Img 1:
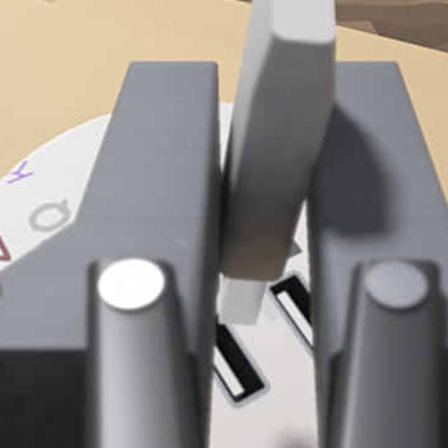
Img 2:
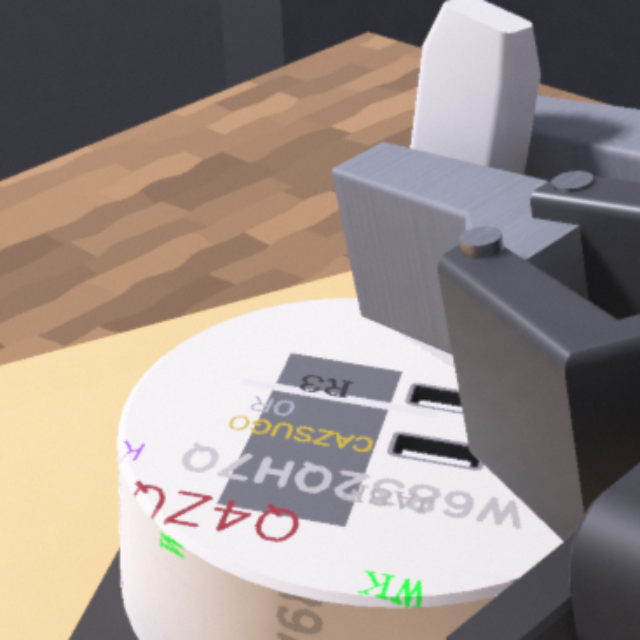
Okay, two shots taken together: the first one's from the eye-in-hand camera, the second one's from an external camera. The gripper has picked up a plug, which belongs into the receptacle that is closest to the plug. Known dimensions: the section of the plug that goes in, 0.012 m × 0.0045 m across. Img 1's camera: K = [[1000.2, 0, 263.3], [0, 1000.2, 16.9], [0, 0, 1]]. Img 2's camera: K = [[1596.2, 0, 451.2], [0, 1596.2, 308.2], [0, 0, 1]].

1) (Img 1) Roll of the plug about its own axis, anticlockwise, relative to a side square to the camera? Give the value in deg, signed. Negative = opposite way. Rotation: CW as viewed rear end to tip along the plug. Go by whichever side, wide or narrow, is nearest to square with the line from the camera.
10
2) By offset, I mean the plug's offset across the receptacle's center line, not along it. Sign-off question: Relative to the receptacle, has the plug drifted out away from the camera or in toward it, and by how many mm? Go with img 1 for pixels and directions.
Out away from the camera, 1 mm
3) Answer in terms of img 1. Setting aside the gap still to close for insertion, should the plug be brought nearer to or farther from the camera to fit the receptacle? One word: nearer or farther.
nearer
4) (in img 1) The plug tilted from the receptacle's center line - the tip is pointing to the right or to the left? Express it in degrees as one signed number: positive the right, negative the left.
-1
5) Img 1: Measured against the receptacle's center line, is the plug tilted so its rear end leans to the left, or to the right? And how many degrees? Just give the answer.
1° right
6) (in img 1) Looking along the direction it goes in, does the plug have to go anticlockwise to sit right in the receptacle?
Yes
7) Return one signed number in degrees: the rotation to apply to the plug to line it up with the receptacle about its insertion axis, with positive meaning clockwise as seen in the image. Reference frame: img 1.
-33
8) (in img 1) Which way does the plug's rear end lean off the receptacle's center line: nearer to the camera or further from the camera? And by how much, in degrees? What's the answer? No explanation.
2° nearer
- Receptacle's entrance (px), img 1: [226, 357]
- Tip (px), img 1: [238, 280]
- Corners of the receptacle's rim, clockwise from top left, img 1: [187, 328], [218, 312], [266, 387], [235, 404]
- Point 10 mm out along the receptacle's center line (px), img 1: [234, 317]
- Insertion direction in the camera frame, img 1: [-0.13, 0.73, 0.67]
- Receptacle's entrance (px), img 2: [437, 450]
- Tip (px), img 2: [440, 348]
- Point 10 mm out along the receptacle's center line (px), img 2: [443, 392]
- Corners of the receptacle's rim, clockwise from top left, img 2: [398, 433], [483, 448], [477, 468], [391, 453]
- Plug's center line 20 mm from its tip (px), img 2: [458, 220]
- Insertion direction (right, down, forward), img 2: [-0.09, 0.85, 0.51]
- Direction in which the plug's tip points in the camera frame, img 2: [-0.12, 0.84, 0.53]
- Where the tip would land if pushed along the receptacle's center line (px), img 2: [430, 448]
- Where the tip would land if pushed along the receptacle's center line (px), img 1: [224, 349]
